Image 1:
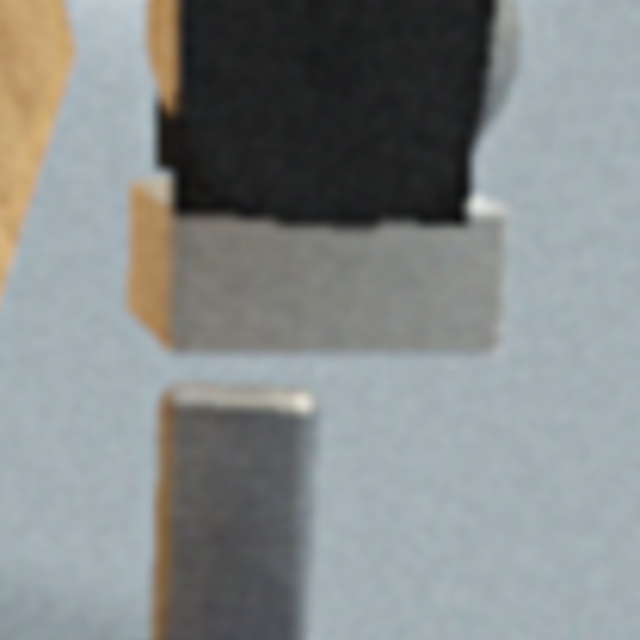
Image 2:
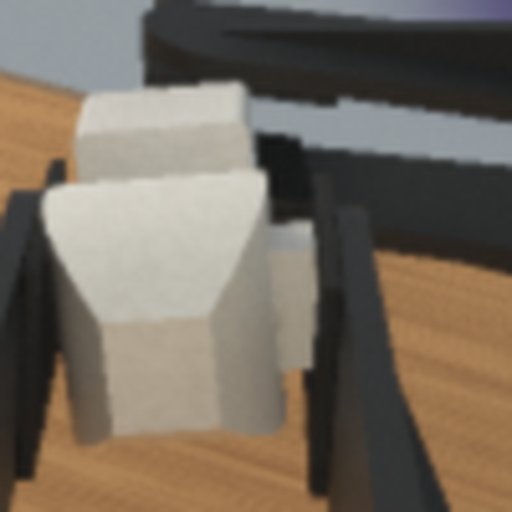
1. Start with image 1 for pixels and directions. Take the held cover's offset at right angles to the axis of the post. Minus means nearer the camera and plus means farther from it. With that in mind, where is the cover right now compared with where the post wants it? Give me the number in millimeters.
-2 mm

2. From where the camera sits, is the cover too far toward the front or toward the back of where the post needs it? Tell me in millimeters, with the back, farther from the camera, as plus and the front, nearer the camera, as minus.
-2 mm

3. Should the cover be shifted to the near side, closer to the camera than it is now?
No

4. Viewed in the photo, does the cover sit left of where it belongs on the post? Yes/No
No
